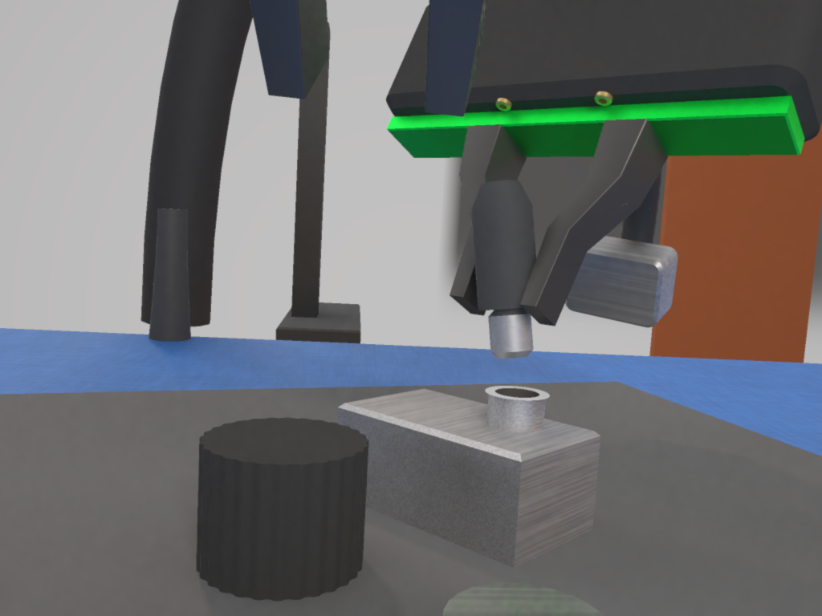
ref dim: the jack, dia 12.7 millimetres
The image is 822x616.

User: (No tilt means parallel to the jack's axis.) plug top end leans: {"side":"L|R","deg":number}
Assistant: {"side":"L","deg":8}

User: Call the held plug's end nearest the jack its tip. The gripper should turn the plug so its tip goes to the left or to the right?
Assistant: So the tip goes to the left.

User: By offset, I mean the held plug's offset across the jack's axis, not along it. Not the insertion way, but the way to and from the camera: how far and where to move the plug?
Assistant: 4 mm closer to the camera

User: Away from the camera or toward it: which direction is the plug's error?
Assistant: Away from the camera.

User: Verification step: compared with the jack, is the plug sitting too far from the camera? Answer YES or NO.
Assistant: YES

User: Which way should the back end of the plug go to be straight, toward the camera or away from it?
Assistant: Toward the camera, by 6°.

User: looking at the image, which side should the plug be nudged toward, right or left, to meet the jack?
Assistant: right
